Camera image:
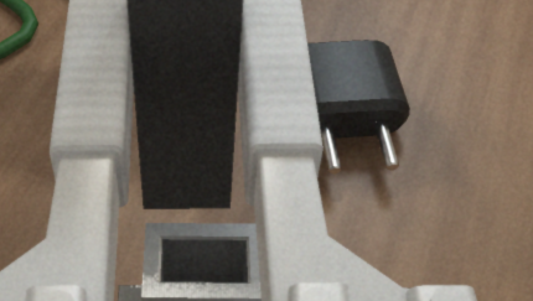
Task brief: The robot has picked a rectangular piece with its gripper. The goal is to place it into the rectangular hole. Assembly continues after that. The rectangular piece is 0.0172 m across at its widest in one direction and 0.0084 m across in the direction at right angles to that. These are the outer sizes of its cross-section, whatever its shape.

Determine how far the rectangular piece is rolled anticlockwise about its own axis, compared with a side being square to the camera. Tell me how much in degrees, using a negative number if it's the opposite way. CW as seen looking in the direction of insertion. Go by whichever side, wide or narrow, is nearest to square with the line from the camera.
0
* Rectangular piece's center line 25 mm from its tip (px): [186, 113]
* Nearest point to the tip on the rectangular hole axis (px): [205, 198]
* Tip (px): [186, 190]
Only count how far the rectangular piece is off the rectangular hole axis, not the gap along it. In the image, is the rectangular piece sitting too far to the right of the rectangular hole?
No
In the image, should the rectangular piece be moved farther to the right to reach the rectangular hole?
Yes
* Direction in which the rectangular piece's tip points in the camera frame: [0.00, 0.70, 0.72]
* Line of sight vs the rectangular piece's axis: 33 degrees
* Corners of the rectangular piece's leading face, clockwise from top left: [144, 173], [228, 172], [230, 208], [143, 209]
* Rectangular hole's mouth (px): [204, 259]
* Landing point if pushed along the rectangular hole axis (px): [187, 251]
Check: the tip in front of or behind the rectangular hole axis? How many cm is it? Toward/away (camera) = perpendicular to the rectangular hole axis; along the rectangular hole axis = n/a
0.2 cm behind
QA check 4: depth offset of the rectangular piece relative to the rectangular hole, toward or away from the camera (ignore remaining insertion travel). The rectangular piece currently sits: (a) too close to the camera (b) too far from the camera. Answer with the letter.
b
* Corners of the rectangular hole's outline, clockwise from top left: [161, 238], [246, 238], [248, 281], [160, 280]
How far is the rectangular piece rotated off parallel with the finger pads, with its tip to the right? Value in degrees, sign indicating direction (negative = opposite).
0
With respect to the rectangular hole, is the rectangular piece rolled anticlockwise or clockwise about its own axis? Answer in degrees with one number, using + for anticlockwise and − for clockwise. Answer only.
+1
